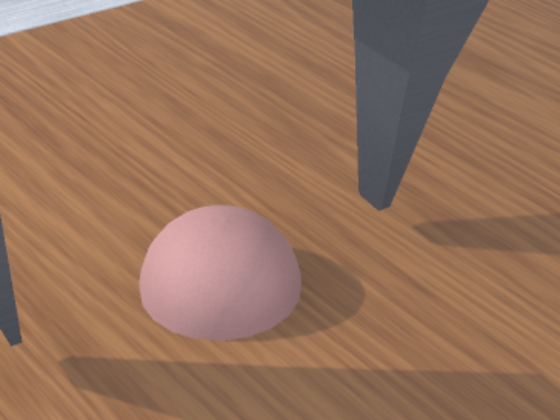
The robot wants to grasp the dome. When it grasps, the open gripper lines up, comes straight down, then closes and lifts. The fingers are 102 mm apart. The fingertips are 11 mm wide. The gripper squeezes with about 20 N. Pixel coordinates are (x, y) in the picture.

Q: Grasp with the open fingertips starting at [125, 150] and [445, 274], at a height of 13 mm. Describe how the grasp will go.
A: The fingers miss it, and close on air.
